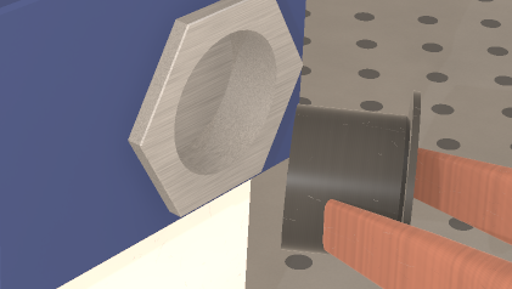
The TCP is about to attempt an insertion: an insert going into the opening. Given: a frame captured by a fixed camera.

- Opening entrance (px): (227, 102)
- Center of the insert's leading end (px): (289, 176)
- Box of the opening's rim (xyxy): [174, 30, 276, 175]
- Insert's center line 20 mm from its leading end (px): (362, 184)
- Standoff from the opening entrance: 22 mm
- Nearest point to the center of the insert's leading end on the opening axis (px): (289, 130)
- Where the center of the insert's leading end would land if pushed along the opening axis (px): (228, 148)

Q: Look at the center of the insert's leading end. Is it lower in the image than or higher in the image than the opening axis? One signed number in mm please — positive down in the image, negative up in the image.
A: +11

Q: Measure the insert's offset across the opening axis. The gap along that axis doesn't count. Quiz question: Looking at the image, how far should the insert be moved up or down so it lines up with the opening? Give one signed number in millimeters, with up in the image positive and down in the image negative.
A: +11 mm

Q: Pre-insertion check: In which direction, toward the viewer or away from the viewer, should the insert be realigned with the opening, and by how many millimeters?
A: Toward the viewer, 10 mm

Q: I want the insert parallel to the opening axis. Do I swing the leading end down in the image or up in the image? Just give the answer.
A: Up

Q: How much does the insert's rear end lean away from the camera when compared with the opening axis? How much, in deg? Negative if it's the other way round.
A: +29.7

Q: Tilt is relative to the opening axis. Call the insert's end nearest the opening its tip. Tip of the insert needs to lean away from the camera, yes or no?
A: Yes
